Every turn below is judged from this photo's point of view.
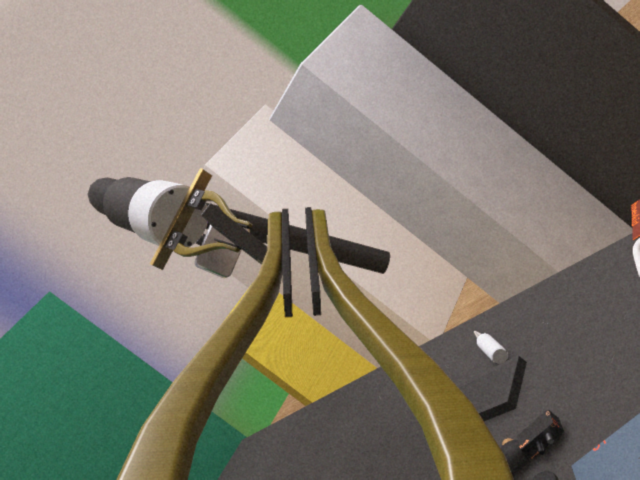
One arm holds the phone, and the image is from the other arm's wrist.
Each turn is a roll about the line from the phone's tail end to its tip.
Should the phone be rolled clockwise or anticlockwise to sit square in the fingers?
anticlockwise
